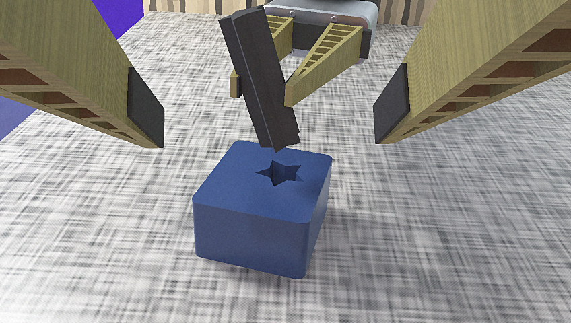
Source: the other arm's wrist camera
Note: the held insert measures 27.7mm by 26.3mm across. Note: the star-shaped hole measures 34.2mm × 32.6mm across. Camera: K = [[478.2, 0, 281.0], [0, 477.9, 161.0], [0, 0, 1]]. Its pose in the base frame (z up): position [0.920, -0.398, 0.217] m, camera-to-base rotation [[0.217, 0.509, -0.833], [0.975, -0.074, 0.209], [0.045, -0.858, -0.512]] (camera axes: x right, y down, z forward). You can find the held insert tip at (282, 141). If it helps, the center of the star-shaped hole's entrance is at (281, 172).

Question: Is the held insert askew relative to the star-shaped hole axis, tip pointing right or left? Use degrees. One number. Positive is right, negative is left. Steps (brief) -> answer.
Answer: Tip at (282, 141)
50 mm back along its center line: (259, 68)
If it were straight, that would be at (286, 67)
The difference has a component of 26.7 px left
At about 1.7 px/mm, that's 26.7 / 1.7 = 15.7 mm
Its rear end leans asin(15.7 / 50) = 18° that way, so its tip points right
Answer: +18
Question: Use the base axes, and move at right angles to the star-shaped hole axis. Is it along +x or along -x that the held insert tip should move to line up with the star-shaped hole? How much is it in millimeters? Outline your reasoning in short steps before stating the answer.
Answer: Move right ≈ 0.3 mm, along [0.24, 0.97, 0.00]
Move to the far side ≈ 5.3 mm, along [-0.97, 0.24, 0.00]
x: 0.3 × 0.24 + 5.3 × -0.97 = -5.1 mm
Answer: 5.1 mm -x
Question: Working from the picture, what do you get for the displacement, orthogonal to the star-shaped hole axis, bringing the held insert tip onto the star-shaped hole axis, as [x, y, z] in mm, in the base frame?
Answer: [-5.0, 1.6, 0.0]
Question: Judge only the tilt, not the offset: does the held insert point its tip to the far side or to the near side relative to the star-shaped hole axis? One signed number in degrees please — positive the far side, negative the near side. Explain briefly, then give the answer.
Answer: If it were straight, the held insert would be seen about 62° from end-on
It's seen about 66° from end-on
Its rear end leans 66 - 62 = 4° to the far side, so its tip points to the near side
Answer: -4
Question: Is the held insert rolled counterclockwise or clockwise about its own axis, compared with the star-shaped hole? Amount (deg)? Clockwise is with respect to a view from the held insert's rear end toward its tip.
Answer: 2 degrees clockwise
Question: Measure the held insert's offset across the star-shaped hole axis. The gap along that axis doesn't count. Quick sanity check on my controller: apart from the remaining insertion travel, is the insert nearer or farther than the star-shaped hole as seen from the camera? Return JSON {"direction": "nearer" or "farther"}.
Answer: {"direction": "nearer"}
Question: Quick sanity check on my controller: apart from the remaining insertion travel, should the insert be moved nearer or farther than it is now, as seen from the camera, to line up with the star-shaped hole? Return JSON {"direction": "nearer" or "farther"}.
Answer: {"direction": "farther"}
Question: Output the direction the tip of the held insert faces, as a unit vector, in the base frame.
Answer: [0.12, 0.29, -0.95]
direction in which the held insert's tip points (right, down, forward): [0.27, 0.85, 0.45]
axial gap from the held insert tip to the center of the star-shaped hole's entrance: 26.7 mm
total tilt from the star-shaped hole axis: 19 degrees
